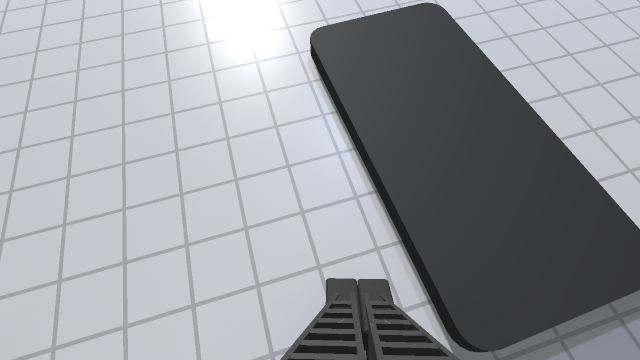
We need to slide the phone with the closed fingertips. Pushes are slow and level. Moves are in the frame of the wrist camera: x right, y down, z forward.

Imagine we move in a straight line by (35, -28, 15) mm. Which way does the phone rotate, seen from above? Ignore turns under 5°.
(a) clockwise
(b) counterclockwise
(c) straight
b
